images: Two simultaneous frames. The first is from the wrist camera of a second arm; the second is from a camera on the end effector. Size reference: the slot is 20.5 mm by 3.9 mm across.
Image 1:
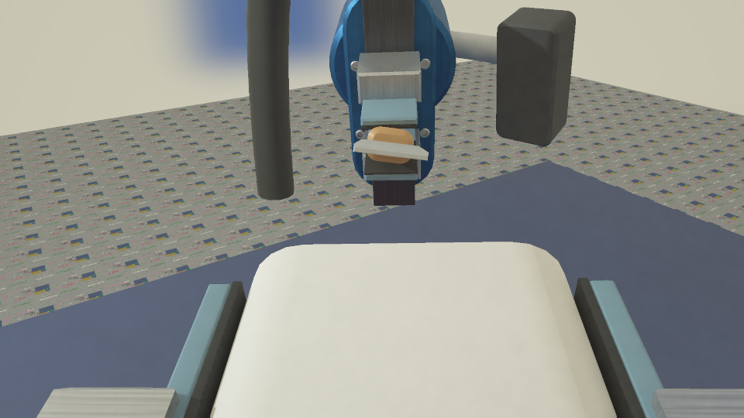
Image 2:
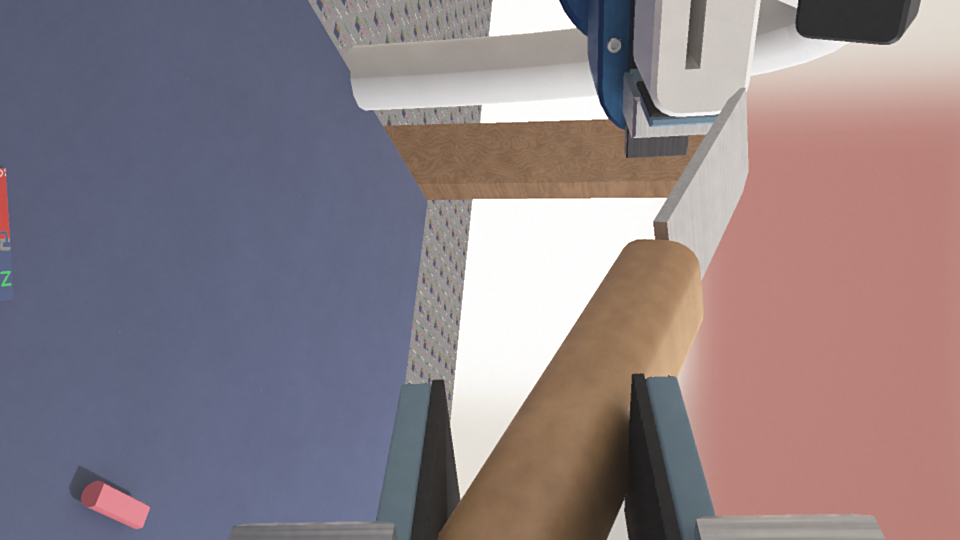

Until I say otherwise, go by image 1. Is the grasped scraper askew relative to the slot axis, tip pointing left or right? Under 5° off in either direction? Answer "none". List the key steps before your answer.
Tip at [391, 153]
50 mm back along its center line: [390, 145]
If it were straight, that would be at [392, 73]
The difference has a component of 3.9 px left
At about 3.18 px/mm, that's 3.9 / 3.18 = 1.2 mm
Its rear end leans asin(1.2 / 50) = 1° that way, so its tip points right
Answer: none

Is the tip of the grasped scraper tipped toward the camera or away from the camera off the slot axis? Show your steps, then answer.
Tip at [391, 153]
50 mm back along its center line: [390, 145]
If it were straight, that would be at [392, 73]
The difference has a component of 64.9 px away from the camera
At about 2.93 px/mm, that's 64.9 / 2.93 = 22.2 mm
Its rear end leans asin(22.2 / 50) = 26° that way, so its tip points toward the camera
Answer: Toward

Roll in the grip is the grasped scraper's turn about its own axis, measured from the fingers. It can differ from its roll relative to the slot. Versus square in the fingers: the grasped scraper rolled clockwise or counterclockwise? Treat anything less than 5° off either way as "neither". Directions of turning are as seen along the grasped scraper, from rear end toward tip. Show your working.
Across its tip, its midline runs from [354, 149] to [427, 158]
Square in the fingers, that would run from [354, 155] to [427, 152]
So it's rolled about 9° counterclockwise
Answer: Counterclockwise

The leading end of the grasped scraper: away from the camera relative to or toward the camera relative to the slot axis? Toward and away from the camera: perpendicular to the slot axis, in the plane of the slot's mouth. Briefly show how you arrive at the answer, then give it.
Image 1: tip at [391, 153], slot at [418, 316]
Image 2: tip at [744, 130], slot at [696, 29]
Let g be the gap along the axis, d the offset away from image 1's camera, and s the offset to the right in image 1
s ≈ -4.7 mm
In image 1 it looks 37.4 mm out along the axis: 0.72 g - 0.69 d - 0.03 s = 37.4
In image 2 it looks -4.2 mm across the axis (right is positive): -0.78 d + 0.63 s = -4.2
Solving: g = 53.3 mm, d = 1.6 mm
Answer: Away

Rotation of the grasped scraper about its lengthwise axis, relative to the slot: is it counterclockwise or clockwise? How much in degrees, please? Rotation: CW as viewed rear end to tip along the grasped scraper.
Counterclockwise, 9°

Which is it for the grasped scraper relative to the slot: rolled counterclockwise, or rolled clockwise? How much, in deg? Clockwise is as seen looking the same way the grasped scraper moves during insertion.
Counterclockwise, 9°
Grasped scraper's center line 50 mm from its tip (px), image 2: [670, 270]
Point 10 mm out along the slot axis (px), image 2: [705, 40]
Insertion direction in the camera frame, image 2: [0.04, -0.56, 0.83]
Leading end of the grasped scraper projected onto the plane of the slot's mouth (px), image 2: [688, 48]
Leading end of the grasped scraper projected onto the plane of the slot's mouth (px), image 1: [387, 323]
